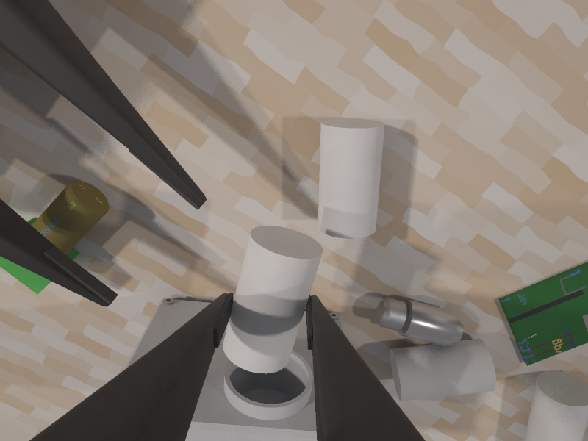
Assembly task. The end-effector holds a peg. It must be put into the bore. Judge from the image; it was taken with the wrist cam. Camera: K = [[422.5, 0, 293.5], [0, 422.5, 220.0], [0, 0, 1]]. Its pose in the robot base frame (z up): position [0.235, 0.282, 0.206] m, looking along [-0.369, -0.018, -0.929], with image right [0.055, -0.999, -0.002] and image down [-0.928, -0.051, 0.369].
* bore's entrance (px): (269, 373)
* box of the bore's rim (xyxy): [229, 347, 308, 403]
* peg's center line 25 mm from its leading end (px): (270, 298)
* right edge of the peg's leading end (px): (289, 356)
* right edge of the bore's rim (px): (308, 376)
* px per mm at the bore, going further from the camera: 1.7
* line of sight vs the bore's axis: 48°
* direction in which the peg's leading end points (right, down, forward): [-0.26, 0.91, 0.32]
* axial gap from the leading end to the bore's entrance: 9.6 mm
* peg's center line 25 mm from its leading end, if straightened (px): (261, 298)

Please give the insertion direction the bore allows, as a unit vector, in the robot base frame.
[-1.00, 0.05, 0.00]

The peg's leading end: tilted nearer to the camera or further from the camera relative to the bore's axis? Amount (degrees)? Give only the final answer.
2° nearer

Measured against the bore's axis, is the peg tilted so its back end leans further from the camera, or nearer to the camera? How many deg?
2° further

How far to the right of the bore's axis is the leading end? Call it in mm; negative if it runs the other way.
-6.1

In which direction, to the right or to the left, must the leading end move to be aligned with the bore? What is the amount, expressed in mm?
6.1 mm right

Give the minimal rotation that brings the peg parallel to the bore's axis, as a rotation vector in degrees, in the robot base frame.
[0, -2, 9]

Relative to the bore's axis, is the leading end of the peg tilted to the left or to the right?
left

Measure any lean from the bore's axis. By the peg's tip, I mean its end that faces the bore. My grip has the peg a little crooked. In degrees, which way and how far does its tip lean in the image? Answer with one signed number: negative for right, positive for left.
9°

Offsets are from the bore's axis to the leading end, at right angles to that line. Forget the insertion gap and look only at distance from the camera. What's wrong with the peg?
Too far from the camera.

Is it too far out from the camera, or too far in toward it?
Too far out from the camera, 2.3 mm.

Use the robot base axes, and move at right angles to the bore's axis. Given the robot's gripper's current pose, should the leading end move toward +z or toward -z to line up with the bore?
+z
